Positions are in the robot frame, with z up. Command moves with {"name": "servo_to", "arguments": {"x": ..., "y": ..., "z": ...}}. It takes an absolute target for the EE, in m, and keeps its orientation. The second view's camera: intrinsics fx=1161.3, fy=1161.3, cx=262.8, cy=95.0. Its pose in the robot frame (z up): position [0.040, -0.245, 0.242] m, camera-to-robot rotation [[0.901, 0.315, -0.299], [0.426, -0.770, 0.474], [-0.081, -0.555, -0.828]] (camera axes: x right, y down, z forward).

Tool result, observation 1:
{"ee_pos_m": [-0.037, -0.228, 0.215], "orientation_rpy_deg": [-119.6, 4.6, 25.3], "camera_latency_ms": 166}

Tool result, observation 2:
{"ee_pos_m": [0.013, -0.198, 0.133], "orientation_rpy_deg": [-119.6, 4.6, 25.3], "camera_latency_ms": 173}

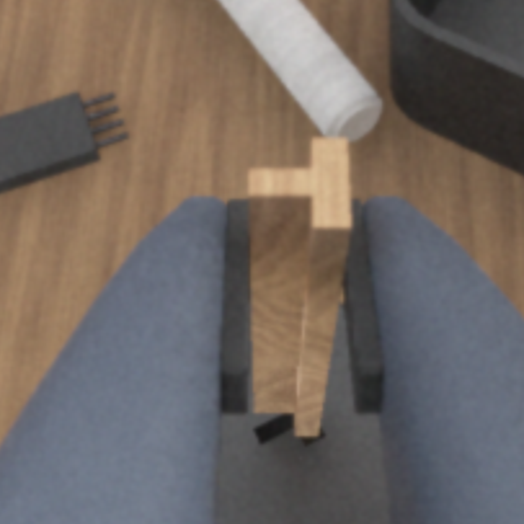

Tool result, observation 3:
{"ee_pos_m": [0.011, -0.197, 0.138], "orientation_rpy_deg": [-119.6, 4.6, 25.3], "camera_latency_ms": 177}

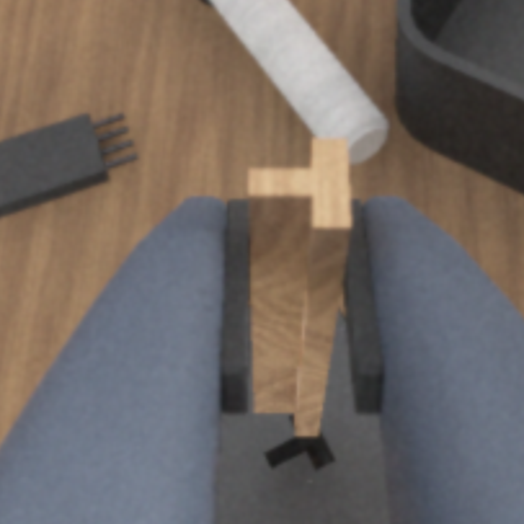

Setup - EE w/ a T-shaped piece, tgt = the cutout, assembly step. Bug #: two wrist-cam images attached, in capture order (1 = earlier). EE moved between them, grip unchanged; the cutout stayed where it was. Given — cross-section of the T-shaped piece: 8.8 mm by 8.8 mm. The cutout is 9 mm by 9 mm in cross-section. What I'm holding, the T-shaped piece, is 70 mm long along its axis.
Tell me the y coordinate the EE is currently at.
-0.197

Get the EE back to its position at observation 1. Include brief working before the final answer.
Now at [0.011, -0.197, 0.138]
Move by [-0.048, -0.031, 0.077]
x: 0.011 - 0.048 = -0.037
y: -0.197 - 0.031 = -0.228
z: 0.138 + 0.077 = 0.215
Final answer: {"name": "servo_to", "arguments": {"x": -0.037, "y": -0.228, "z": 0.215}}

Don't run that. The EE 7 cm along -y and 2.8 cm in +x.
{"name": "servo_to", "arguments": {"x": 0.039, "y": -0.267, "z": 0.138}}
